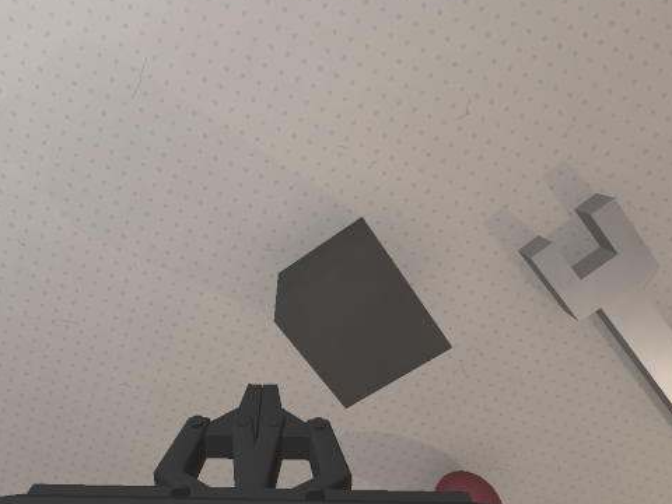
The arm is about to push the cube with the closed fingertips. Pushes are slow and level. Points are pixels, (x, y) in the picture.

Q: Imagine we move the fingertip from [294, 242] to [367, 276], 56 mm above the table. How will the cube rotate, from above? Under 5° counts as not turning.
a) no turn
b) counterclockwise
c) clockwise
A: c
